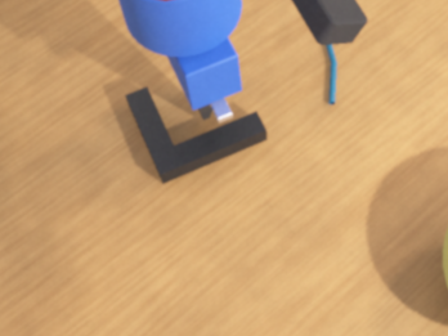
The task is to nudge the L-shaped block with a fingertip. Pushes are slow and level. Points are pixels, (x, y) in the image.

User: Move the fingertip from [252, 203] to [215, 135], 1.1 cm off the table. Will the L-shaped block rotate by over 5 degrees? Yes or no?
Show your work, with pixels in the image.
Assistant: In the image, it goes mostly up.
The center of mass is at [186, 138].
The push's line passes right of the center of mass.
Pushing up, right of the center of mass, turns it counterclockwise.
Answer: Yes
